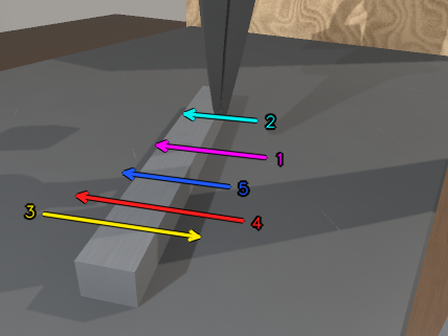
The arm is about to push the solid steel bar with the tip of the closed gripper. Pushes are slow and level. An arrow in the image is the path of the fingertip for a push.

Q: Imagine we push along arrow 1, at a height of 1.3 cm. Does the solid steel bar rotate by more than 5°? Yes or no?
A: Yes
